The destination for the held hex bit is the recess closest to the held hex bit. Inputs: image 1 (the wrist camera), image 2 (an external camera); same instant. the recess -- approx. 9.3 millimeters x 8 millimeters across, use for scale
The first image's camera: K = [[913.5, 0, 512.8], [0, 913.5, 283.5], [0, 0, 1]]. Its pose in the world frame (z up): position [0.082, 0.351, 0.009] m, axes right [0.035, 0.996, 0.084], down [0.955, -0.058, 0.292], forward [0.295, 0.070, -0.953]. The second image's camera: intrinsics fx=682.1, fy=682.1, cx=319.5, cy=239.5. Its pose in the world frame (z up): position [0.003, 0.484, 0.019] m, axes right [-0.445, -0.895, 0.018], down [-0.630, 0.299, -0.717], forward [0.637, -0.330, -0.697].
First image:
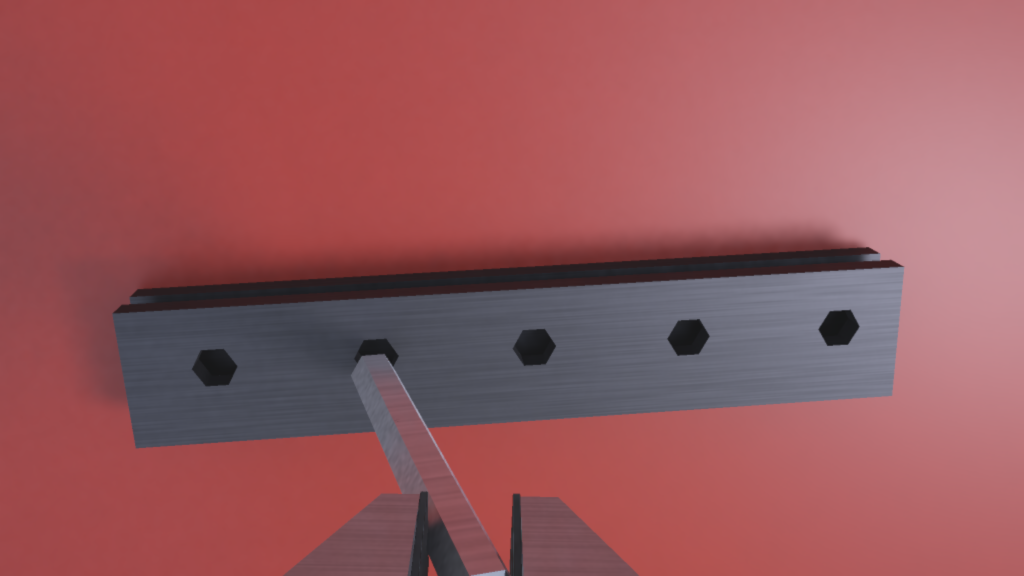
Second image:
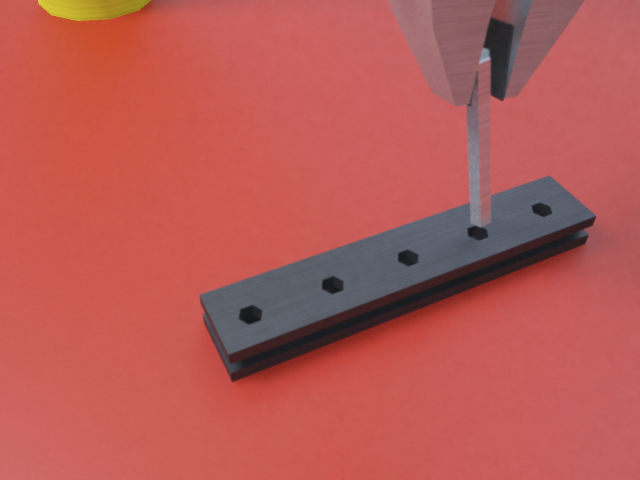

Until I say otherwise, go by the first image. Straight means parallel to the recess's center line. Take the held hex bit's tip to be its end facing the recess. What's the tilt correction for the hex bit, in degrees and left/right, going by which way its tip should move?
13° right

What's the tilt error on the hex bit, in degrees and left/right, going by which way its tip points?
13° left

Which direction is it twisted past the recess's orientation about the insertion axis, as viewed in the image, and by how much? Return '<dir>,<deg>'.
clockwise,4

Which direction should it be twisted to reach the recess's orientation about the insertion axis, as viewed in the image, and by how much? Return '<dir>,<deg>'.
counterclockwise,4

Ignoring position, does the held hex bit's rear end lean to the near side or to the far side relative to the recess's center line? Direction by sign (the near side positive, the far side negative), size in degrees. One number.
3

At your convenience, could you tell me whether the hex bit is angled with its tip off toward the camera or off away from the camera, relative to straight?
Away

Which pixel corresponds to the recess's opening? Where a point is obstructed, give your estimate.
(376, 357)

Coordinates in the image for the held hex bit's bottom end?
(372, 372)

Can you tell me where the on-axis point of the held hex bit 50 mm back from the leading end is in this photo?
(431, 489)

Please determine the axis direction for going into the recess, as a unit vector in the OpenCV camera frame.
[-0.08, -0.29, 0.95]

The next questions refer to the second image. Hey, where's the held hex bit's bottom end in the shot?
(480, 219)

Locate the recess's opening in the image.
(477, 232)

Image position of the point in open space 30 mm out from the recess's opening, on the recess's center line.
(492, 174)

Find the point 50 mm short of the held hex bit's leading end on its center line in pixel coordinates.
(478, 125)

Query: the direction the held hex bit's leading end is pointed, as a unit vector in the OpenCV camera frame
[0.19, 0.62, 0.76]

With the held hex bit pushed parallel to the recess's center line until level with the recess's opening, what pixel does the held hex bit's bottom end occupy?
(477, 231)

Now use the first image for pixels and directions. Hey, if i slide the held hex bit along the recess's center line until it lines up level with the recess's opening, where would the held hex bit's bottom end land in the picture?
(374, 360)

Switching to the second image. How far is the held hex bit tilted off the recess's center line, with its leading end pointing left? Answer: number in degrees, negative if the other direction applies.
-9

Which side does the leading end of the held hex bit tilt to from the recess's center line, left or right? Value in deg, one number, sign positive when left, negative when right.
-9

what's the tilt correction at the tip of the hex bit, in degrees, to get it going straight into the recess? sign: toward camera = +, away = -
+10°
